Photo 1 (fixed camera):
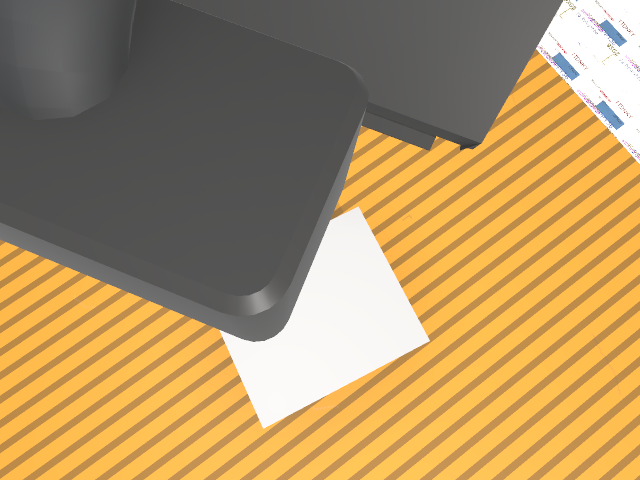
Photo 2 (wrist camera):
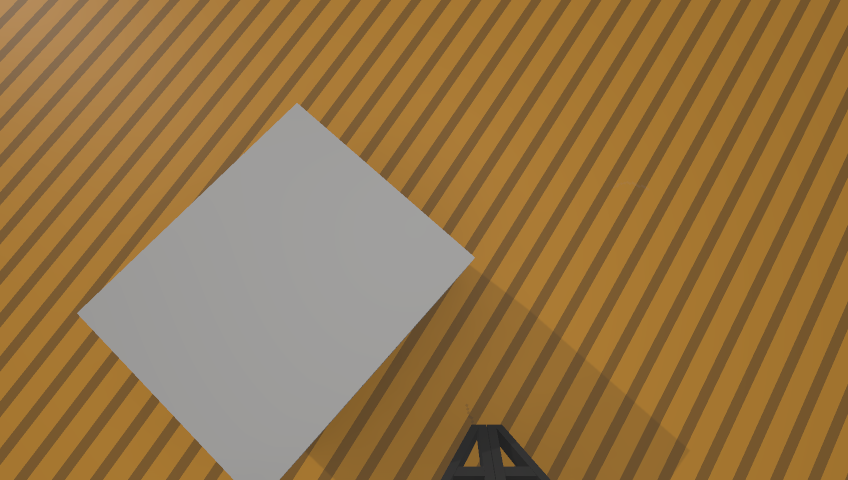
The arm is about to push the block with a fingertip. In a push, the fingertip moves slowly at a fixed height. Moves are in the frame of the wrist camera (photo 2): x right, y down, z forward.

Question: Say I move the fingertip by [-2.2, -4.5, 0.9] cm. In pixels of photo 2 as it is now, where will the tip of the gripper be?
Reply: [406, 259]

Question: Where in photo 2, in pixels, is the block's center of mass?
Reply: [301, 290]

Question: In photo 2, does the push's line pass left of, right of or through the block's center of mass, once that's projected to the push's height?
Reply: Right of it

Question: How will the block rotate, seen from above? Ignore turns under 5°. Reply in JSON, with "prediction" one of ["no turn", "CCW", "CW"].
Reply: {"prediction": "CCW"}

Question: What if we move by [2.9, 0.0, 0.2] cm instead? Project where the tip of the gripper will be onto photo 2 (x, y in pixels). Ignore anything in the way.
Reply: [592, 426]

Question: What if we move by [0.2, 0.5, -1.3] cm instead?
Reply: [502, 475]

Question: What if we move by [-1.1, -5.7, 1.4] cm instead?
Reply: [443, 219]
